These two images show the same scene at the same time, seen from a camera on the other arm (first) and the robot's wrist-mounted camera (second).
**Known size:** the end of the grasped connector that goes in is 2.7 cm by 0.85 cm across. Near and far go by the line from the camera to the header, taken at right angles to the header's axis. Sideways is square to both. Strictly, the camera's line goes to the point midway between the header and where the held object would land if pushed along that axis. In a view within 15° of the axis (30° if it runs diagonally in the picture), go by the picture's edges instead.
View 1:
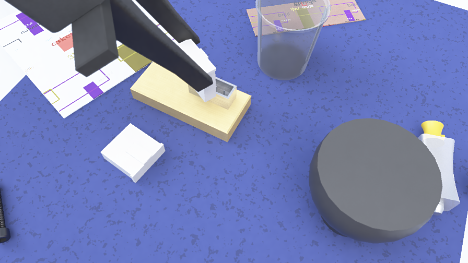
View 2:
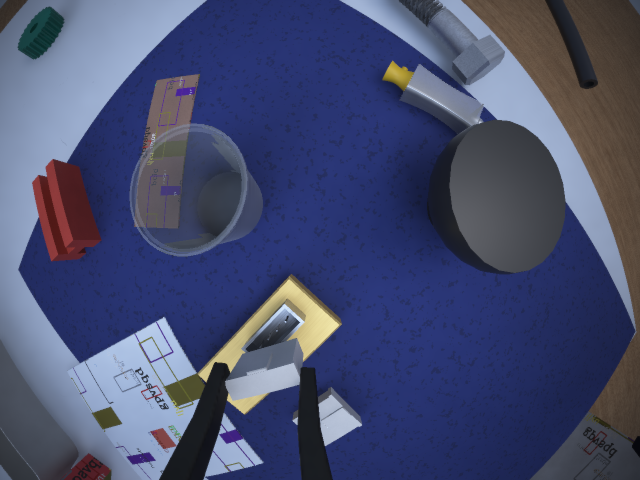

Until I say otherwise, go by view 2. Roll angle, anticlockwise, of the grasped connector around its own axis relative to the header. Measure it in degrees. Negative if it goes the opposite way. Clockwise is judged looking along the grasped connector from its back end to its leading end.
-27
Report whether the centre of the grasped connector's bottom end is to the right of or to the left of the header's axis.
right
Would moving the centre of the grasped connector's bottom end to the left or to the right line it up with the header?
left
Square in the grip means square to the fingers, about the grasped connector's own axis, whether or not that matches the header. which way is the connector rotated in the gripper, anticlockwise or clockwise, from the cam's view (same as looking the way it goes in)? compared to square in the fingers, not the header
anticlockwise
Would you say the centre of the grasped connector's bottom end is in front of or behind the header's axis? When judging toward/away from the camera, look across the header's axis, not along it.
behind
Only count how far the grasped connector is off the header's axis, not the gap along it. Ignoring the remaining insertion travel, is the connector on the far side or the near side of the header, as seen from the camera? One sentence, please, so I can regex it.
It is on the far side.
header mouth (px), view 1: [212, 83]
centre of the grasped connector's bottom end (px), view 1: [199, 85]
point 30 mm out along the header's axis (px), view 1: [210, 51]
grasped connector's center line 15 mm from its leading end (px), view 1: [197, 70]
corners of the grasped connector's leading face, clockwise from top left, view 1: [183, 75], [193, 69], [216, 96], [205, 102]
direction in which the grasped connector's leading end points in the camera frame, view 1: [-0.02, 0.51, 0.86]
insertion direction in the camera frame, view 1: [-0.02, 0.52, 0.86]
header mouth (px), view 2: [271, 336]
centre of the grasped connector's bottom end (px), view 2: [272, 354]
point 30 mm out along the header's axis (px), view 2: [258, 362]
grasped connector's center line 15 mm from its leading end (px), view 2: [267, 367]
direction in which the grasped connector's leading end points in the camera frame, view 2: [-0.01, -0.01, 1.00]
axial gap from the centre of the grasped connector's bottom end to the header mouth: 0.6 mm
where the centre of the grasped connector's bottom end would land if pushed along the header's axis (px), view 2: [272, 353]
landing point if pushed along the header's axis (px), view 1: [199, 86]
